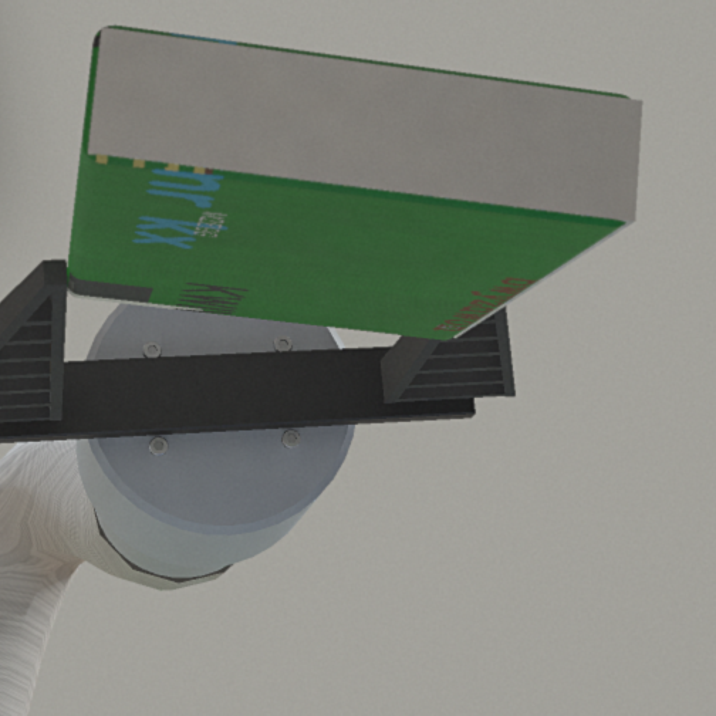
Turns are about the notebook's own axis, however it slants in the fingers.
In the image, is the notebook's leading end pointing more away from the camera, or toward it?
toward

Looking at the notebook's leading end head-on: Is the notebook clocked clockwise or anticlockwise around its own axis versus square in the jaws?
clockwise

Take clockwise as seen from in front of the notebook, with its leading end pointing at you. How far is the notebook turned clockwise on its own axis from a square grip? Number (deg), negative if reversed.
9
